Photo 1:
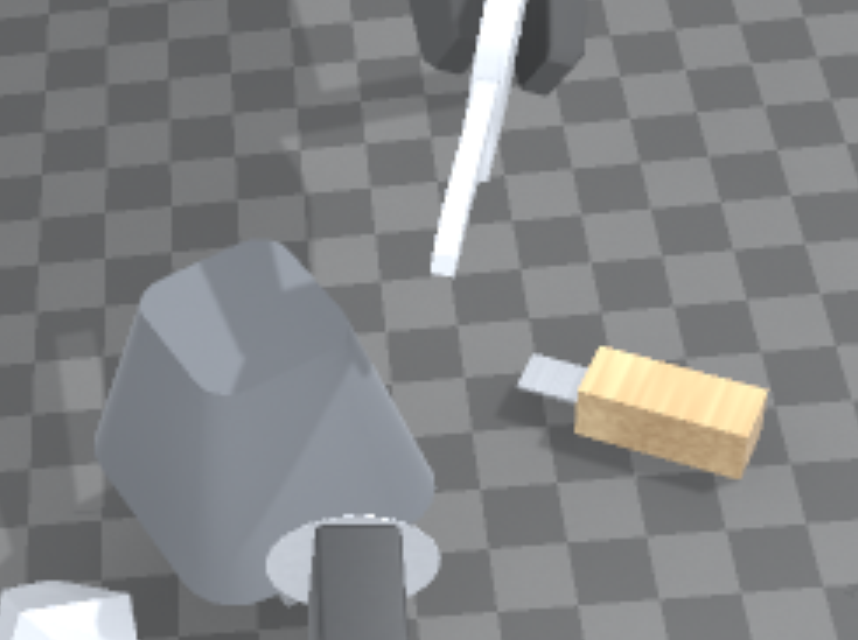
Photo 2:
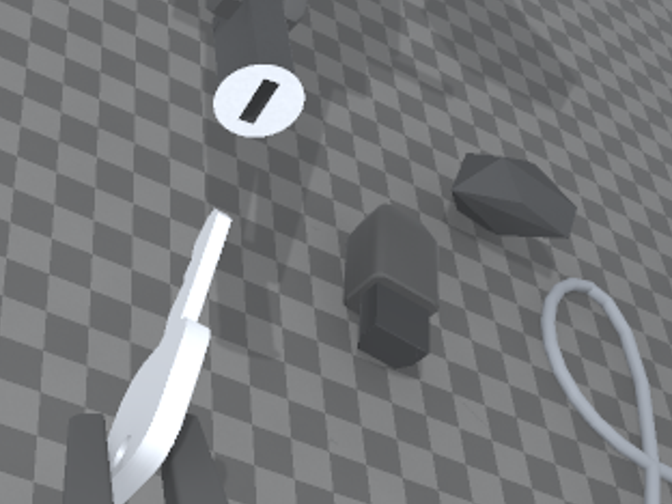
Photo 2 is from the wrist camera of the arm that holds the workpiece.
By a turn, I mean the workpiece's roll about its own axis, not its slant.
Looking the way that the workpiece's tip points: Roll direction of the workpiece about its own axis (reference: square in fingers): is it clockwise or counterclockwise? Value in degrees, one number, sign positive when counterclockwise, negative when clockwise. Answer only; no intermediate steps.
-19

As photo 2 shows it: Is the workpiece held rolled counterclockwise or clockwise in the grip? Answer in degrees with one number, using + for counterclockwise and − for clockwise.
-19

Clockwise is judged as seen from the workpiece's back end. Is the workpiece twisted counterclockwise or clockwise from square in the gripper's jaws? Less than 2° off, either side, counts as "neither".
Clockwise
